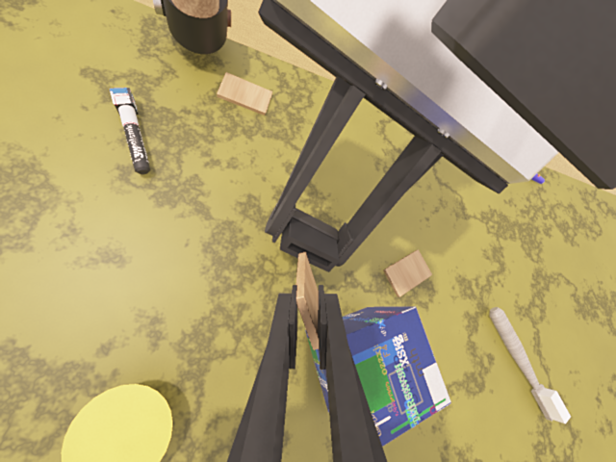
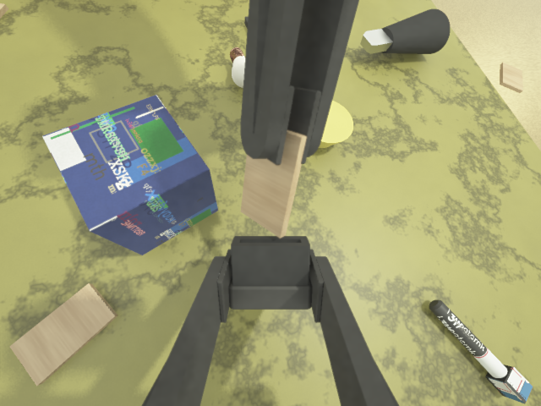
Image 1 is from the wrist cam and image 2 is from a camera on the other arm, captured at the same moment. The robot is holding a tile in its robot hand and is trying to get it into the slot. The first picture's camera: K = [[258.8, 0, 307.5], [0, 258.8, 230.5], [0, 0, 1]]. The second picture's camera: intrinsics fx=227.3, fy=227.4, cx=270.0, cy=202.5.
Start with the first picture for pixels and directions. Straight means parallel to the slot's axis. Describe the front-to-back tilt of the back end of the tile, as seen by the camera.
Leaning toward the camera

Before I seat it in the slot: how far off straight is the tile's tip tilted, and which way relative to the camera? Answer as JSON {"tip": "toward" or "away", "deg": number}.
{"tip": "away", "deg": 17}

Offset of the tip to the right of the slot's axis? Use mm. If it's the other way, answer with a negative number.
-1

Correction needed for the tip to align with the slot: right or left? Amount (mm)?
1 mm right

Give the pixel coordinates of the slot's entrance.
(310, 255)

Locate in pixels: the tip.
(308, 273)

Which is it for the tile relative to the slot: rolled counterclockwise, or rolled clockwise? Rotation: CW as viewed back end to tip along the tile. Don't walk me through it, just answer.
Clockwise

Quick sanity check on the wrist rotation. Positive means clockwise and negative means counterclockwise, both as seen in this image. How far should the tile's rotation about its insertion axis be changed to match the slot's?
-42°

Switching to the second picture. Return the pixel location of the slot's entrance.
(270, 240)

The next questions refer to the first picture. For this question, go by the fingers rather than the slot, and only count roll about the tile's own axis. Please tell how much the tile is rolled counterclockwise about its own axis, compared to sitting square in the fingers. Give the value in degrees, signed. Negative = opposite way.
17

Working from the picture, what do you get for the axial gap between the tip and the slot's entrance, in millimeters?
5

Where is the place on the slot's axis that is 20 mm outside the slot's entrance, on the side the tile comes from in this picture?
(310, 284)

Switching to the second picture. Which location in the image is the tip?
(261, 223)

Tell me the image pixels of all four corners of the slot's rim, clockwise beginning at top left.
(240, 238), (300, 238), (301, 242), (239, 242)

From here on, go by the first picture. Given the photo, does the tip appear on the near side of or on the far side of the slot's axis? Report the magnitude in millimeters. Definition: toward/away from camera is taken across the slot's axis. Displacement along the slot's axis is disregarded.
8 mm to the far side

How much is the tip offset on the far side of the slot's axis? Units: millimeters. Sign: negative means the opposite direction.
8

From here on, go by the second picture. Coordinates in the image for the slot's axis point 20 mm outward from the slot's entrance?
(270, 191)

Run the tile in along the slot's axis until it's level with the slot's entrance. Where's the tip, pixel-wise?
(261, 234)

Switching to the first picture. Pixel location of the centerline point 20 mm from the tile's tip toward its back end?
(308, 295)

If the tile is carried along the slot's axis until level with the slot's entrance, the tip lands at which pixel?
(308, 266)

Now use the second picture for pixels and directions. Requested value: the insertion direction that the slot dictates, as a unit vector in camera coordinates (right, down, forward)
[0.00, 0.97, 0.23]

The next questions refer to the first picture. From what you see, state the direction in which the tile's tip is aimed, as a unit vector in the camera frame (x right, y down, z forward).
[0.00, -0.32, 0.95]
